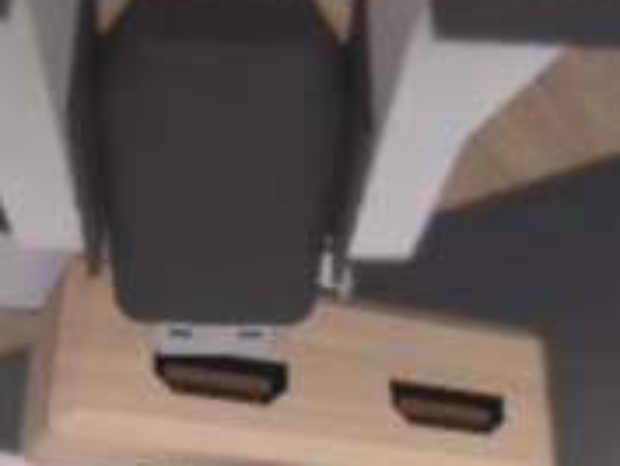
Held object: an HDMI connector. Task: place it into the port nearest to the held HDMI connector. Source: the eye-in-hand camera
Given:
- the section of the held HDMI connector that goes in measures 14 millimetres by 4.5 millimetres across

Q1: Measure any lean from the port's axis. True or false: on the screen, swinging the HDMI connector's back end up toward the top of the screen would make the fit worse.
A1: True

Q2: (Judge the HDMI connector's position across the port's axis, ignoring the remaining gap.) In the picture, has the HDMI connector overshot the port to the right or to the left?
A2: It has overshot to the left.

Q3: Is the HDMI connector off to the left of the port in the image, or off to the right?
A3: It's off to the left.

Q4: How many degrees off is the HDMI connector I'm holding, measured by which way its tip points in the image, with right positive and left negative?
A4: 19°

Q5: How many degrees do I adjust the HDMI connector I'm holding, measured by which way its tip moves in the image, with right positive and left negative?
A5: -19°
